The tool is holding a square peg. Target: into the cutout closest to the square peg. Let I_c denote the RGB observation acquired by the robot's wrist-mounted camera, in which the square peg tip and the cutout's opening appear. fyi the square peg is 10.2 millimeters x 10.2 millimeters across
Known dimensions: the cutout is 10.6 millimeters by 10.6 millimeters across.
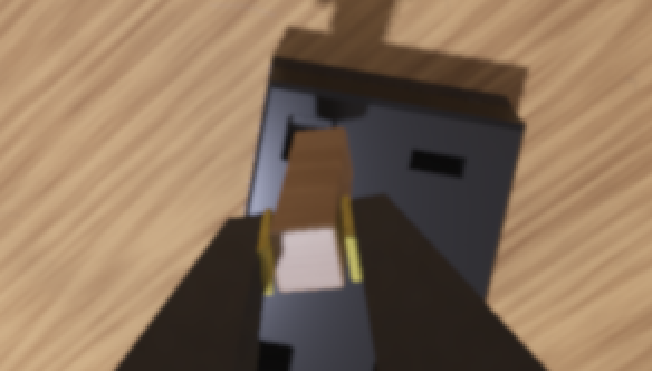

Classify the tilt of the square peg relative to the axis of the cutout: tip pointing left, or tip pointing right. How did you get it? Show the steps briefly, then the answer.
Tip at (324, 152)
30 mm back along its center line: (309, 239)
If it were straight, that would be at (328, 230)
The difference has a component of 19.6 px left
At about 6.36 px/mm, that's 19.6 / 6.36 = 3.1 mm
Its tail end leans asin(3.1 / 30) = 6° that way, so its tip points right
So: Right
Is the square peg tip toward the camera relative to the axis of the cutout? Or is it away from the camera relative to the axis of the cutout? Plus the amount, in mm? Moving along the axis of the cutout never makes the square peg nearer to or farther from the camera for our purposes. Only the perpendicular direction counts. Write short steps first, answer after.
Tip at (324, 152), cutout at (308, 141)
Gap along the axis ≈ 12.3 mm
Pushed straight in, it lands at (322, 129)
Its miss has a component of 11.6 px toward the camera
Scale that way ≈ 4.4 px/mm
Offset = 11.6 / 4.4 = 2.6 mm
So: Toward, 2.6 mm
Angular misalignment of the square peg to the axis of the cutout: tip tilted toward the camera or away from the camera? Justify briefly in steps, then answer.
If it were straight, the square peg would be seen about 23° from end-on
It's seen about 27° from end-on
Its tail end leans 27 - 23 = 4° away from the camera, so its tip points toward the camera
So: Toward
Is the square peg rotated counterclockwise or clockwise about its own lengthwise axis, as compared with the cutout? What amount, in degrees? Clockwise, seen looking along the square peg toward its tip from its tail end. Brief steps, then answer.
Across its tip, its midline runs from (301, 155) to (347, 150)
Matched to the cutout, that would run from (301, 147) to (347, 157)
So it's rolled about 19° counterclockwise
So: Counterclockwise, 19 degrees
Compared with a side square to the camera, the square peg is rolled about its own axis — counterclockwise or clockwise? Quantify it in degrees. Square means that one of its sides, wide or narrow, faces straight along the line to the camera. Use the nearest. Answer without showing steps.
Counterclockwise, 18 degrees
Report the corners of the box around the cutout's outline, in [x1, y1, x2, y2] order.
[280, 114, 337, 168]
